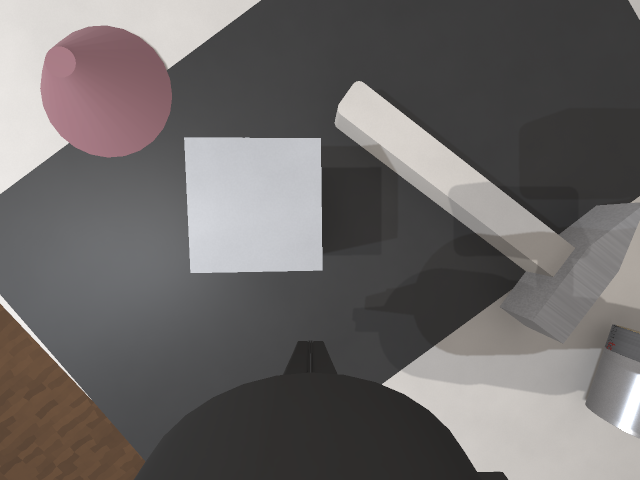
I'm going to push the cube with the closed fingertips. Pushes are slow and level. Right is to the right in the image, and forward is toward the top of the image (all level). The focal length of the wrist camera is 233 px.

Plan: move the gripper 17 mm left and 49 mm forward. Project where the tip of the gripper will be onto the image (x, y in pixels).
(274, 247)

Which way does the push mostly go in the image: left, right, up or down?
up

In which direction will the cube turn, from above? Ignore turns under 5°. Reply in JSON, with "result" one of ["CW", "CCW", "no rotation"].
{"result": "no rotation"}
